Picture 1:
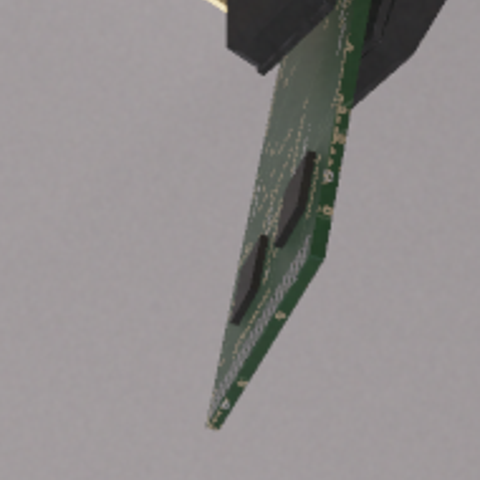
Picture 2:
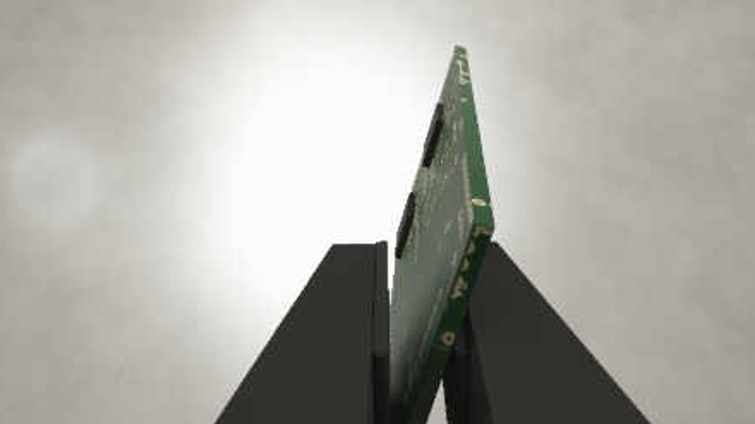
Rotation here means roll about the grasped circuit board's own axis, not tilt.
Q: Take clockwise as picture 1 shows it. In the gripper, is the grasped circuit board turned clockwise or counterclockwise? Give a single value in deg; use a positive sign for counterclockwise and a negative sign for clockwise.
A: +16
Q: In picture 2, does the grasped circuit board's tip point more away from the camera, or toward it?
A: away
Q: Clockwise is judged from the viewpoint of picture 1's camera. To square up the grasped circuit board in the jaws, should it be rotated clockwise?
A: yes
